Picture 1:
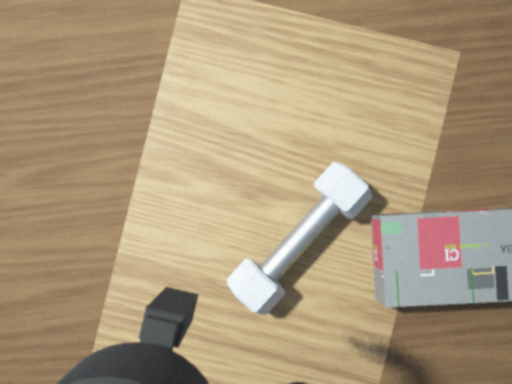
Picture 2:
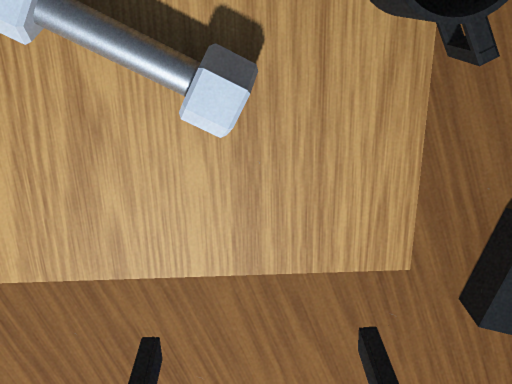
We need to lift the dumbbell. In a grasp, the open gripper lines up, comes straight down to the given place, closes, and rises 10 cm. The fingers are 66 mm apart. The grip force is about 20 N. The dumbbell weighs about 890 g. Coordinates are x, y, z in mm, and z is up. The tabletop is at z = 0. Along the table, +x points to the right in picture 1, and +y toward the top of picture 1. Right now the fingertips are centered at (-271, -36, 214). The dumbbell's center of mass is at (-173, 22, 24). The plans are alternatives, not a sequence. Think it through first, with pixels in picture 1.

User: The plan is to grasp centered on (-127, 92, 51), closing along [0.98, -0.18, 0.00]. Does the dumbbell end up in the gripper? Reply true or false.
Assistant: Open fingertips: (316, 163) and (383, 175)
Their height above the table: 51 mm
Way in: clear.
Between the pads: nothing. They close 4 mm short of it.
Answer: false

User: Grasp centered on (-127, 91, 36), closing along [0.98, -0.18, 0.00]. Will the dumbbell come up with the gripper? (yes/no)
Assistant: Open fingertips: (314, 165) and (378, 177)
Their height above the table: 36 mm
Way in: clear.
The fingers overlap it by 12 mm from their tips.
They meet a corner or a slope.
That's too steep for friction to hold.
Answer: no
